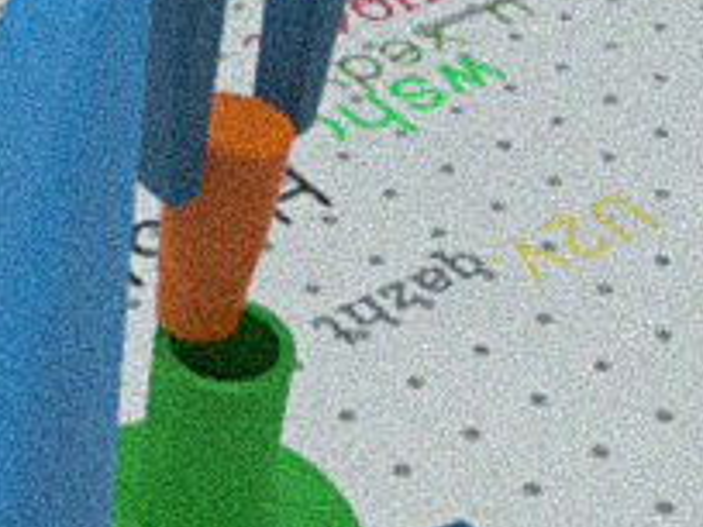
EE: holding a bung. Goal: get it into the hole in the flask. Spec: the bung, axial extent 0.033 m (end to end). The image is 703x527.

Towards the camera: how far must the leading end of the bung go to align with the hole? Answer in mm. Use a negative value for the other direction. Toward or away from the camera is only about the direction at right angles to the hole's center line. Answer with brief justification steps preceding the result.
Tip at [195, 314], hole at [225, 343]
Gap along the axis ≈ 1.6 mm
Pushed straight in, it lands at [194, 322]
Its miss has a component of 15.4 px away from the camera
Scale that way ≈ 4.65 px/mm
Offset = 15.4 / 4.65 = 3.3 mm
Final answer: 3.3

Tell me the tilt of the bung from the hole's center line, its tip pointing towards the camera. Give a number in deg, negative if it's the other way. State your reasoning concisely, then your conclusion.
If it were straight, the bung would be seen about 48° from end-on
It's seen about 52° from end-on
Its back end leans 52 - 48 = 4° away from the camera, so its tip points towards the camera
Final answer: 4
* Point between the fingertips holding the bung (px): [224, 158]
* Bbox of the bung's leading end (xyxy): [154, 288, 236, 341]
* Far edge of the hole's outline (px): [230, 306]
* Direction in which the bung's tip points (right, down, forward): [-0.16, 0.82, 0.54]
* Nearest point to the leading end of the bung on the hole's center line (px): [226, 334]
